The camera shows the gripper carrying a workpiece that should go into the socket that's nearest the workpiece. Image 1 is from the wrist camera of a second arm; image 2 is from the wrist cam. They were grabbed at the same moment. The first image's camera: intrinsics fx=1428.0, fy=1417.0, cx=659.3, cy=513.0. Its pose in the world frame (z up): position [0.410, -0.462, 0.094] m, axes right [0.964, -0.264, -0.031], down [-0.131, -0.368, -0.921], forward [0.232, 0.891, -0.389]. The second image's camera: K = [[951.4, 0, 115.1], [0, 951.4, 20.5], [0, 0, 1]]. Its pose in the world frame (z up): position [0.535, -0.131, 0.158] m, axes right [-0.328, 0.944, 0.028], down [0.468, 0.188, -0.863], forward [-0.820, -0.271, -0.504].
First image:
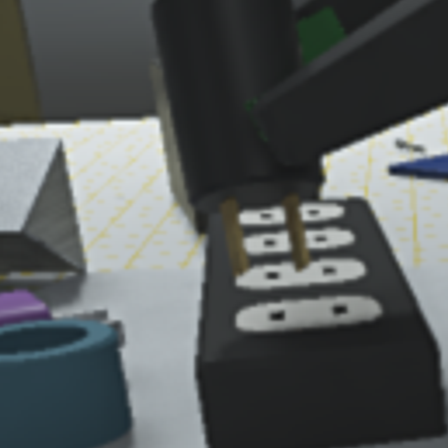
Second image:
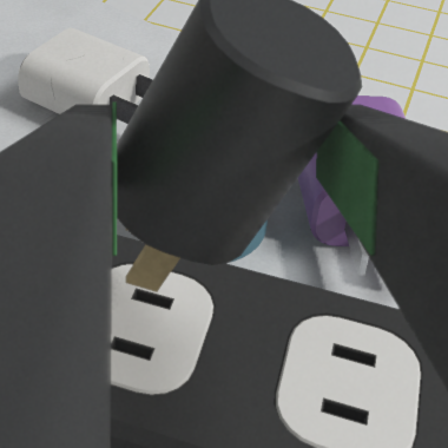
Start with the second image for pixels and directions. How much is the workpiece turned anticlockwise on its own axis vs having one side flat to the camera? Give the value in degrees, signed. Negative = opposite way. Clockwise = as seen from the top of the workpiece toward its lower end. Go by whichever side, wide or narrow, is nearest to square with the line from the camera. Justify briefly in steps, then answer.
Across its lower end, its midline runs from (124, 254) to (155, 263)
Square to the camera, that would run from (126, 249) to (154, 268)
So it's rolled about 25° anticlockwise
Answer: 25
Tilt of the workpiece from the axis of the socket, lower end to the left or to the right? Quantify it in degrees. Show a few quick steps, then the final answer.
Lower end at (140, 258)
50 mm back along its center line: (266, 63)
If it were straight, that would be at (152, 30)
The difference has a component of 115.1 px to the right
At about 6.24 px/mm, that's 115.1 / 6.24 = 18.4 mm
Its top leans asin(18.4 / 50) = 22° that way, so its lower end points to the left
Answer: Left, 22 degrees
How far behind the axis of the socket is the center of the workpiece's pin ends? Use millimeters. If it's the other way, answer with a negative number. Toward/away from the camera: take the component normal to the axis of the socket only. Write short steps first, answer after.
The second image: lower end at (140, 258), socket at (142, 322)
The first image: lower end at (272, 272), socket at (308, 312)
Let g be the gap along the axis, d the offset away from the second image's camera, and s the offset to the right in the second image
s ≈ -1.1 mm
In the second image it looks 11.4 mm out along the axis: 0.67 g + 0.74 d = 11.4
In the first image it looks 8.8 mm out along the axis: 0.97 g - 0.07 d + 0.23 s = 8.8
Solving: g = 9.8 mm, d = 6.5 mm
Answer: 6.5
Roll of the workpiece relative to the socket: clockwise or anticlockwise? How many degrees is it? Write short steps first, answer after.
Across its lower end, its midline runs from (124, 254) to (155, 263)
Matched to the socket, that would run from (125, 250) to (154, 267)
So it's rolled about 19° anticlockwise
Answer: Anticlockwise, 19 degrees
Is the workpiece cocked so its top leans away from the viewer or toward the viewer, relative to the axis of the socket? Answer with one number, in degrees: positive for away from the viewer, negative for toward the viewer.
-3
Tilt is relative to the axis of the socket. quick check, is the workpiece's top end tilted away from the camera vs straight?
no
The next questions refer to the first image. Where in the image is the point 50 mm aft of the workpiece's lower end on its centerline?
(225, 26)
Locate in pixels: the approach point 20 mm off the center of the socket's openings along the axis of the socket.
(296, 216)
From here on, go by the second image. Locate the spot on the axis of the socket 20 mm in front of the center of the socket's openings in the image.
(147, 243)
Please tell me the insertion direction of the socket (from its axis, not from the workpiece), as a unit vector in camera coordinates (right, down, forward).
[-0.03, 0.86, 0.50]
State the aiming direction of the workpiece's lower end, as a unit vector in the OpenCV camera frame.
[-0.39, 0.76, 0.52]
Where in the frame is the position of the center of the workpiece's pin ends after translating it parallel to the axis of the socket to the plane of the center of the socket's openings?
(138, 296)
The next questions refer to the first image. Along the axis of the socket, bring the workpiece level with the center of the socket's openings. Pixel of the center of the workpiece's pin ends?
(279, 318)
